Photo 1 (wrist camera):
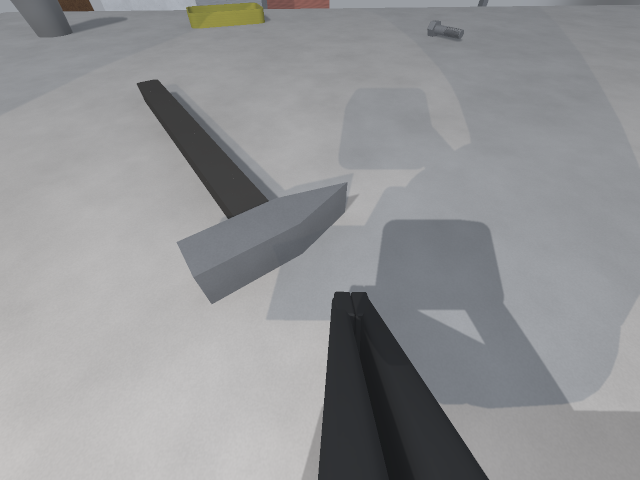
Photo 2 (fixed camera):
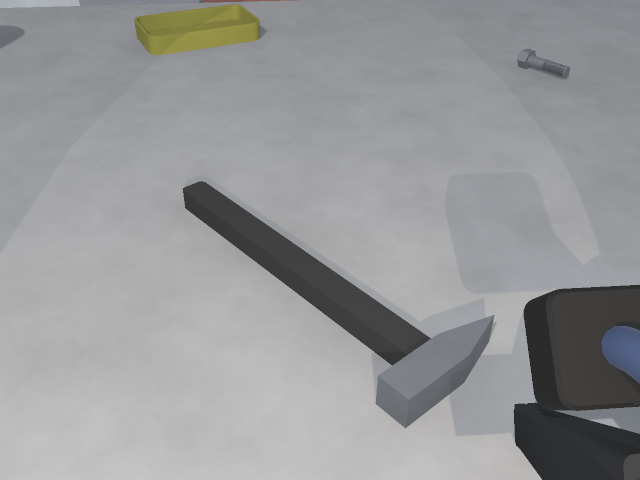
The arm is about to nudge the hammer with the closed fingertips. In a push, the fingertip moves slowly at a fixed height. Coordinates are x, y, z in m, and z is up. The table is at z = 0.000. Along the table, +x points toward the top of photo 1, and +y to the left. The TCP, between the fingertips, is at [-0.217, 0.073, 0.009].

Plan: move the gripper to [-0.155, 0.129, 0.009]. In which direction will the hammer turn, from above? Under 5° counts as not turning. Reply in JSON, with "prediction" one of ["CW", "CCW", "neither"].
{"prediction": "neither"}
